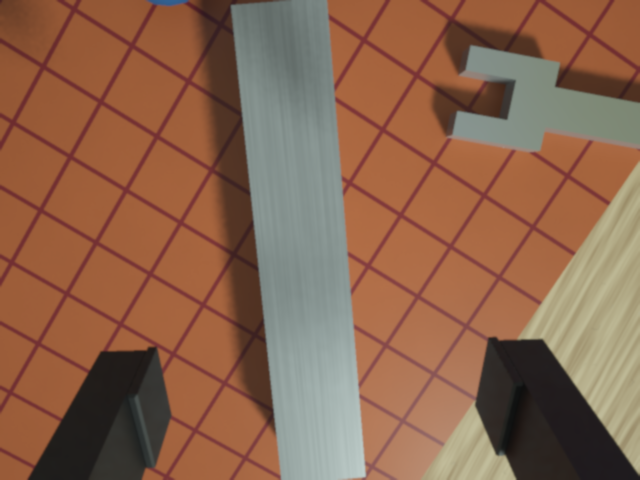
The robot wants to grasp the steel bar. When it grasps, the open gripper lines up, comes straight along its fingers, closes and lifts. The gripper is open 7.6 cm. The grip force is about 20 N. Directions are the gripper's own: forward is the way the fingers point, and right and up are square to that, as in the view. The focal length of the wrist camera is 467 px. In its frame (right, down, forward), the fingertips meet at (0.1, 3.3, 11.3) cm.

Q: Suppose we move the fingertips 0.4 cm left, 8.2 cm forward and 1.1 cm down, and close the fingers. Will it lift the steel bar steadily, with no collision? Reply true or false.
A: true

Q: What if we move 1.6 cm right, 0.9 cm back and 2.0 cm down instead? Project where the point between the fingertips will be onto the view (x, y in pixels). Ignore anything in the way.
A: (393, 462)

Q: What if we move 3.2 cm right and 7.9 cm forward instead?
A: (397, 229)

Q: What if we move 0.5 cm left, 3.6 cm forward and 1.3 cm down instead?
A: (302, 325)
